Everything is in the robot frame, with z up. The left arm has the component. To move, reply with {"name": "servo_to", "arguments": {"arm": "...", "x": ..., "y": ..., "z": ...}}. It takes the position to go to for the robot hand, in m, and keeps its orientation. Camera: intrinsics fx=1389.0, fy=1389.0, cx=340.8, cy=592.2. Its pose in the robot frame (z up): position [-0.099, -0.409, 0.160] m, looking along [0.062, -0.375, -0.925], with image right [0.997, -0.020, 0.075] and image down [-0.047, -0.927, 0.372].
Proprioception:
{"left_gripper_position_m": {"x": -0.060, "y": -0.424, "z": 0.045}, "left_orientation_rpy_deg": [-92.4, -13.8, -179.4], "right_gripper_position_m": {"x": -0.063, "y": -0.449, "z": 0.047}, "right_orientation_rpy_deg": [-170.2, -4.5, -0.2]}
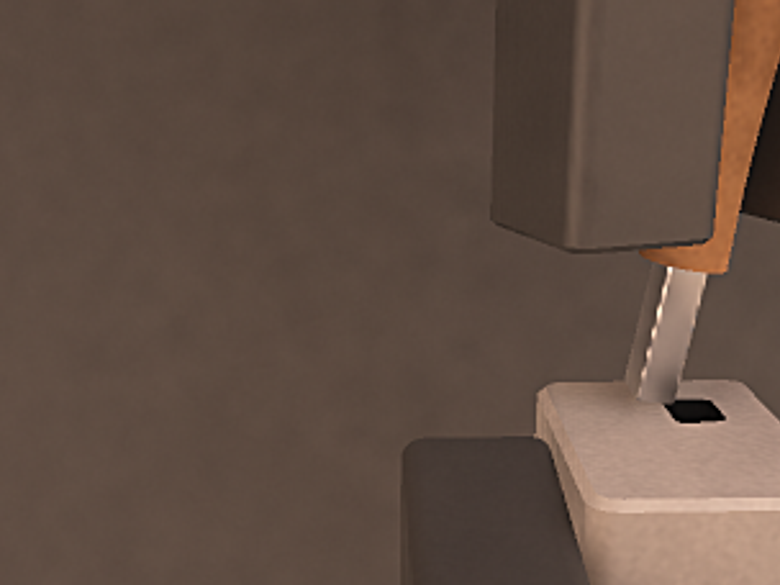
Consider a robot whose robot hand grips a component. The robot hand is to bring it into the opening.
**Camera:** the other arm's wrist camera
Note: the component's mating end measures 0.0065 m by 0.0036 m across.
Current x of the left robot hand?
-0.060
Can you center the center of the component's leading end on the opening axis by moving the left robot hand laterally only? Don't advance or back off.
{"name": "servo_to", "arguments": {"arm": "left", "x": -0.057, "y": -0.424, "z": 0.048}}
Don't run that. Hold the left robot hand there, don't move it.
{"name": "servo_to", "arguments": {"arm": "left", "x": -0.060, "y": -0.424, "z": 0.045}}
